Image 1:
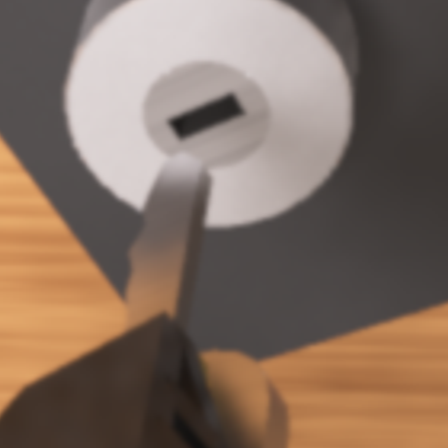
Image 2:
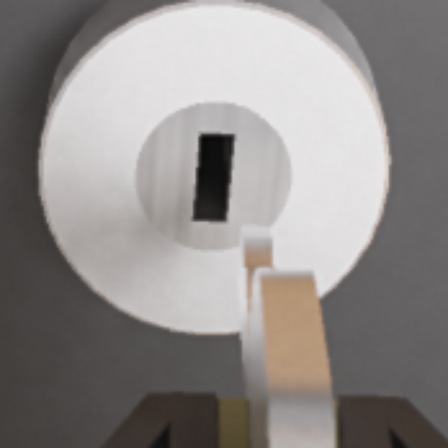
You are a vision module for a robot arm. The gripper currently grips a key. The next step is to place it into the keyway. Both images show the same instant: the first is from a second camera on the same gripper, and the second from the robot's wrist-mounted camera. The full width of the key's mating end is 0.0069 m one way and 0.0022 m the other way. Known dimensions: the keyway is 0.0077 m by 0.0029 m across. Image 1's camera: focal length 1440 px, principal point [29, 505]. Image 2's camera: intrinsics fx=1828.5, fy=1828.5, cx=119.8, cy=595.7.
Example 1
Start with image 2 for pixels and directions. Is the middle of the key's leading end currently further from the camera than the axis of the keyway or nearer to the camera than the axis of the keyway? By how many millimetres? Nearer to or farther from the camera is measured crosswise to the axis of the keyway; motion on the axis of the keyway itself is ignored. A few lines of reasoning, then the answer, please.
Image 2: leading end at [253, 238], keyway at [213, 177]
Image 1: leading end at [179, 164], keyway at [205, 116]
Let g be the gap along the axis, d the offset away from image 2's camera, and s the offset to the right in image 2
s ≈ 2.9 mm
In image 2 it looks 4.7 mm out along the axis: 0.37 g + 0.93 d - 0.02 s = 4.7
In image 1 it looks 4.7 mm out along the axis: 0.59 g - 0.57 d - 0.57 s = 4.7
Solving: g = 11.3 mm, d = 0.6 mm
So: 0.6 mm further
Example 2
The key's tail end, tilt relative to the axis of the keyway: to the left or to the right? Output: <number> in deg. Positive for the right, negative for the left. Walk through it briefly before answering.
Leading end at [253, 238]
30 mm back along its center line: [269, 430]
If it were straight, that would be at [267, 429]
The difference has a component of 1.6 px to the right
At about 15.87 px/mm, that's 1.6 / 15.87 = 0.1 mm
Its tail end leans asin(0.1 / 30) = 0° that way
So: 0
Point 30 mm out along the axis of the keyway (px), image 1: [167, 323]
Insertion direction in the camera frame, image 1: [0.19, -0.77, 0.61]
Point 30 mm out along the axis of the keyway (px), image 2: [218, 343]
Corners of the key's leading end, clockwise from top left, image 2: [240, 225], [268, 226], [266, 251], [238, 250]
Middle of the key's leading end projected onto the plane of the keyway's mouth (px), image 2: [249, 182]
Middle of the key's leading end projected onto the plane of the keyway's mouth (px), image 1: [193, 93]
